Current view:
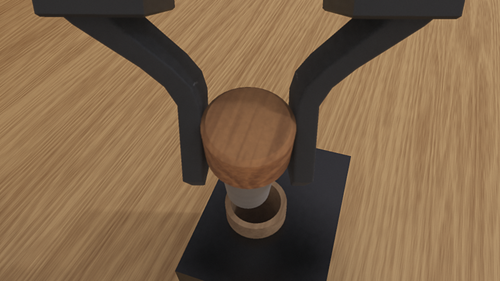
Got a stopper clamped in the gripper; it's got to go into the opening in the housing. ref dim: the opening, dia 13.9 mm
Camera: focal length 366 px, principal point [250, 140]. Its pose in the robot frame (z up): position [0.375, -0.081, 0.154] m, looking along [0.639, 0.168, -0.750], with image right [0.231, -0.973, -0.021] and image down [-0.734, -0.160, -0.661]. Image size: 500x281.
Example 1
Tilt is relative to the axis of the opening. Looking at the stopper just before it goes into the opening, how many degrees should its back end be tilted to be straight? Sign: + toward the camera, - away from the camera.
-11.1°

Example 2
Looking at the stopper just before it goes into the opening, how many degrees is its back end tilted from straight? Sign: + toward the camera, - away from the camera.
+11.1°

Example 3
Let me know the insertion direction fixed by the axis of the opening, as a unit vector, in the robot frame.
[0.00, 0.00, -1.00]

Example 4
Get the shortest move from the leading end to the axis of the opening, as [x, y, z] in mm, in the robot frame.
[0.3, -2.0, 0.0]

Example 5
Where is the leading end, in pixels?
[248, 188]

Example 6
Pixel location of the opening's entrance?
[255, 200]

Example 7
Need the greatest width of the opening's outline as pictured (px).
50 px

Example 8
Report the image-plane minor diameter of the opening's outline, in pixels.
43 px

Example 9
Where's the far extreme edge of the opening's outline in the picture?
[255, 180]

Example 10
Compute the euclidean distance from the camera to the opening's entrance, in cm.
10.3 cm

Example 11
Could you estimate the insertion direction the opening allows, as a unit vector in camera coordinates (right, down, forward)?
[0.02, 0.66, 0.75]

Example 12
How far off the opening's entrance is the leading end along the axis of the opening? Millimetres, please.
6.1 mm

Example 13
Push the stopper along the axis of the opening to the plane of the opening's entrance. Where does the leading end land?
[248, 200]

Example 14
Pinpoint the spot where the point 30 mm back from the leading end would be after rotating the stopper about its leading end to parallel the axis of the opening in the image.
[244, 104]

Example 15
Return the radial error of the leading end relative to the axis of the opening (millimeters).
2.0 mm
